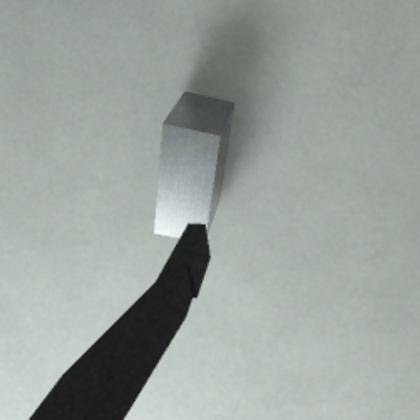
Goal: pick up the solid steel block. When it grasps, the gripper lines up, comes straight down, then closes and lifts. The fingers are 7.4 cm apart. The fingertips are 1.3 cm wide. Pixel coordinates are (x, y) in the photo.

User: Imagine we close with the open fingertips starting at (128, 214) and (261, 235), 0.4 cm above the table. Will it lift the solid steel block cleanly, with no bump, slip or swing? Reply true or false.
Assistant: false
